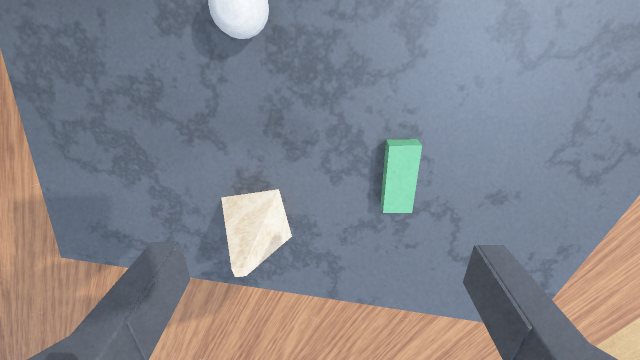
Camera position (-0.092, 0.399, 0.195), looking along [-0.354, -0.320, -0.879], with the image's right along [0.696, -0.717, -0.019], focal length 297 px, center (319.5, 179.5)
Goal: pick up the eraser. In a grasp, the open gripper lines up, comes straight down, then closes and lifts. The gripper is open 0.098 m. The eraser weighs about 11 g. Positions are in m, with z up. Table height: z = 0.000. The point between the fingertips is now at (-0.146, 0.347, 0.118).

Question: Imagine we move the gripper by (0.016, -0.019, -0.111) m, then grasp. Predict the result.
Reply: It slips out as the fingers close.

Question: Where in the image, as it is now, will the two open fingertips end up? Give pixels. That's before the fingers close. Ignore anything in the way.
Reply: (289, 146) and (435, 147)

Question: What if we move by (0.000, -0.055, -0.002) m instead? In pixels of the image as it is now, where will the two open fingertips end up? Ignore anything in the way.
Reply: (301, 328) and (541, 332)

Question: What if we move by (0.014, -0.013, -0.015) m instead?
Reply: (250, 232) and (502, 234)

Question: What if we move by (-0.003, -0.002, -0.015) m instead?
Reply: (201, 240) and (448, 242)

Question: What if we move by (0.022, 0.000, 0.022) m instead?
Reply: (197, 275) and (580, 279)

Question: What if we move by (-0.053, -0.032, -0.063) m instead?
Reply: (225, 261) and (380, 262)

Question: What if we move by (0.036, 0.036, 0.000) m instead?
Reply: (142, 120) and (510, 120)
